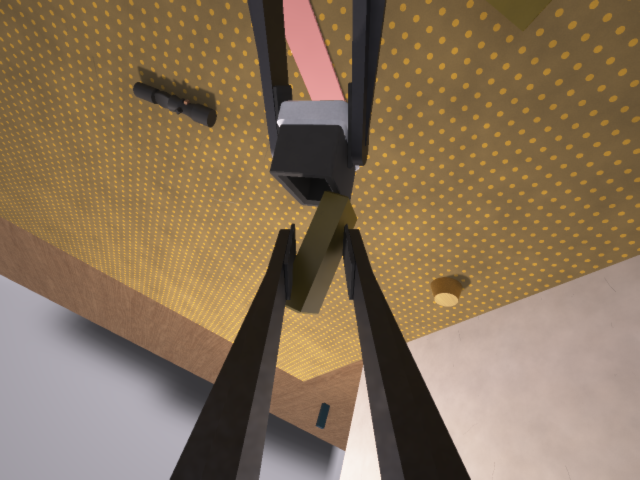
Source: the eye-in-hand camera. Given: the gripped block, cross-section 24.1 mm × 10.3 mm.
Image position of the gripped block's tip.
(343, 204)

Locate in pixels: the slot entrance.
(313, 193)

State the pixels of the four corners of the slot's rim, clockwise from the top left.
(283, 177), (322, 180), (338, 206), (306, 203)

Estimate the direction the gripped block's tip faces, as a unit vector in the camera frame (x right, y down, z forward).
[0.39, -0.91, 0.15]

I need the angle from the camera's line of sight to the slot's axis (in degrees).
71°

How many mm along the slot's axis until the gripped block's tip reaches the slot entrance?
2.7 mm

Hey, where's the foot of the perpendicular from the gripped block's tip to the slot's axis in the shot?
(312, 199)

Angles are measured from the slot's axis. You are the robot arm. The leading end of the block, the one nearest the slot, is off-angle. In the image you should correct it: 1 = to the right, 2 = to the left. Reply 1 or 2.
2

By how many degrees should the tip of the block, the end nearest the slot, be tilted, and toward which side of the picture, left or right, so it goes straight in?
12° to the left

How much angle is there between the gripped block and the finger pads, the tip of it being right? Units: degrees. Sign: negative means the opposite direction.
+23

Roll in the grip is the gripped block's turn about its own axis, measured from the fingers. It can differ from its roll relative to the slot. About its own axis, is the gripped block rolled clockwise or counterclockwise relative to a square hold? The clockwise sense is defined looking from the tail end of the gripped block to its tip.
counterclockwise

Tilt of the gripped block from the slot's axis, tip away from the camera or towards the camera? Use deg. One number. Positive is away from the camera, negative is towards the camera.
-1

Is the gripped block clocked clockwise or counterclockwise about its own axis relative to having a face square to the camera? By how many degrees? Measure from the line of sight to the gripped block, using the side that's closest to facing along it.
counterclockwise, 18°
